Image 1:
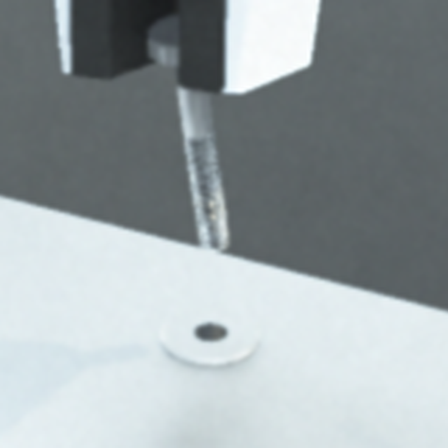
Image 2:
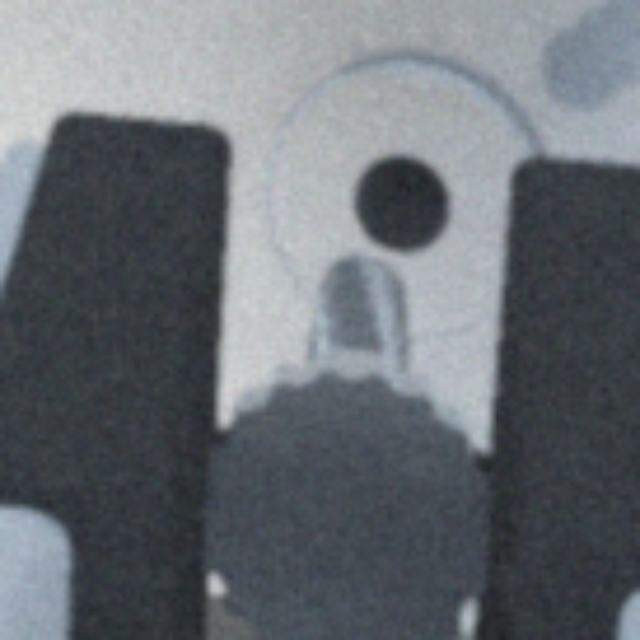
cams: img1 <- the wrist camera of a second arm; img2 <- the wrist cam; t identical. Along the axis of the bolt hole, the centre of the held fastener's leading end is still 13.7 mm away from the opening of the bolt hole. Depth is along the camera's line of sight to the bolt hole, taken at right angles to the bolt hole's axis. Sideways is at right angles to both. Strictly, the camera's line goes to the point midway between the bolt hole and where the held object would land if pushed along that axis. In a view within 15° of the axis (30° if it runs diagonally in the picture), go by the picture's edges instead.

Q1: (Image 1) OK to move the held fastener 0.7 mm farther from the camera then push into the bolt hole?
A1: No. That move goes the wrong way. Swing the held fastener's rear end 7° right, pivoting on its tip. Shift the held fastener 0.7 mm closer to the camera. Then slide it straight in.
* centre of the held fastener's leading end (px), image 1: [214, 244]
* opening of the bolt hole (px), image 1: [210, 332]
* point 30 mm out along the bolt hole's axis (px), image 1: [212, 139]
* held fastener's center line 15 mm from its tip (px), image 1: [200, 146]
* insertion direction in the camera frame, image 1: [-0.02, 0.82, 0.57]
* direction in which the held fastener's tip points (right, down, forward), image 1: [0.11, 0.82, 0.56]
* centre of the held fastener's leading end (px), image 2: [361, 296]
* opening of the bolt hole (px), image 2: [402, 204]
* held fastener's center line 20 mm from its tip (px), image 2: [353, 422]
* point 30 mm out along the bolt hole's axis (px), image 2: [305, 392]
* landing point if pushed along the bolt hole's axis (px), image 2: [400, 220]
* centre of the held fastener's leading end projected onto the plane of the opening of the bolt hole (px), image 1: [213, 329]
